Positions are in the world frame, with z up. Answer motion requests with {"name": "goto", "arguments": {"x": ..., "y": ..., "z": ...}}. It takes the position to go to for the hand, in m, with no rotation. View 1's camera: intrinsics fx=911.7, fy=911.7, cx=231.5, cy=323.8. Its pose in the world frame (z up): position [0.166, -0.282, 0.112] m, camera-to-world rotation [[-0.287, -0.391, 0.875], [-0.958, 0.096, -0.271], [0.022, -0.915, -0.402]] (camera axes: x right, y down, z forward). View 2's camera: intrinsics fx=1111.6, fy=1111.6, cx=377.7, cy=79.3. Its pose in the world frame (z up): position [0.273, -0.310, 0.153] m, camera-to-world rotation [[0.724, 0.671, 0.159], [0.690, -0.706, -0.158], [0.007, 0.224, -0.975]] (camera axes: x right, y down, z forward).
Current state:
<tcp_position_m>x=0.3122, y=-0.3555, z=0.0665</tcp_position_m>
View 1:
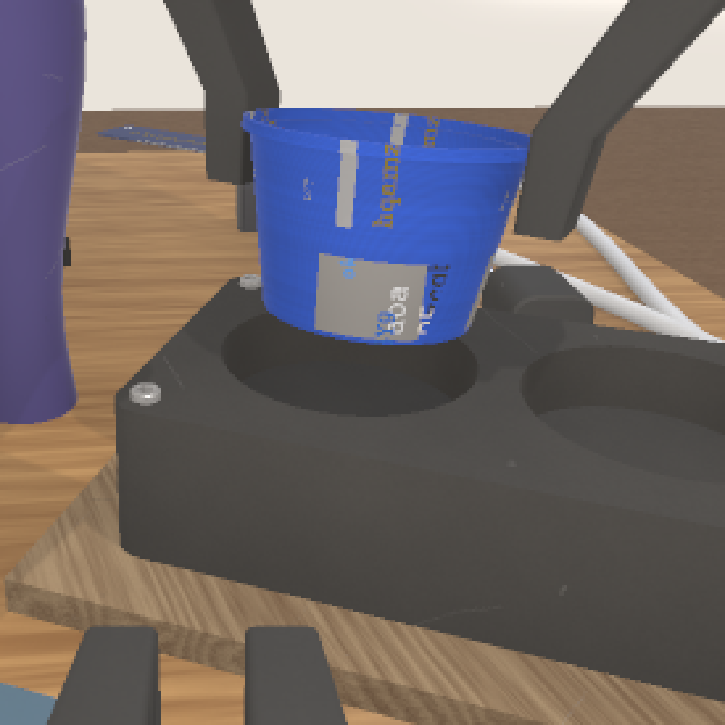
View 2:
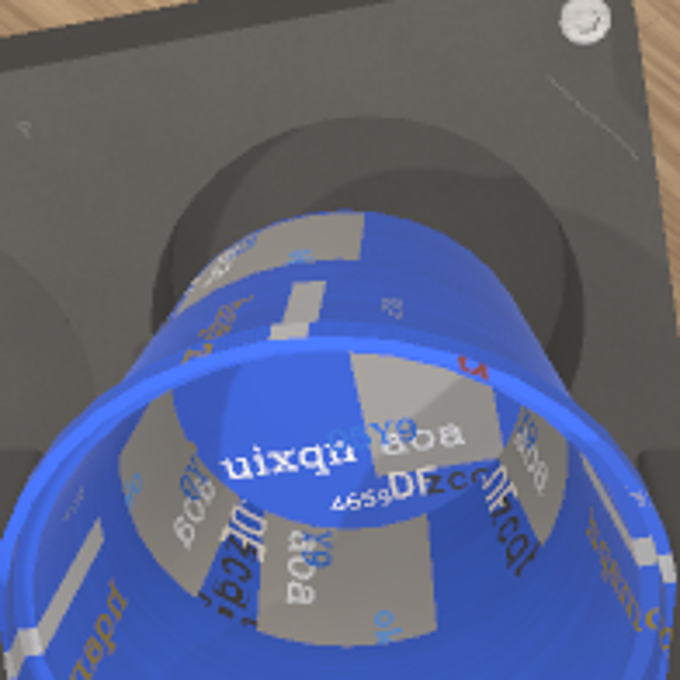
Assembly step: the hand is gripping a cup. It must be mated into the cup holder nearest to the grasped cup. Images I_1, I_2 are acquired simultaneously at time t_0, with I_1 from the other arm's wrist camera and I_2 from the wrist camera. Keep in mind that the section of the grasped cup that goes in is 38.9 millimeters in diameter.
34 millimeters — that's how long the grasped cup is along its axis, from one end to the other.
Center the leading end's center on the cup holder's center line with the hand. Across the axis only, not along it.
{"name": "goto", "arguments": {"x": 0.3127, "y": -0.3529, "z": 0.0665}}

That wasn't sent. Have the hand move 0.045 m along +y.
{"name": "goto", "arguments": {"x": 0.3122, "y": -0.3105, "z": 0.0665}}
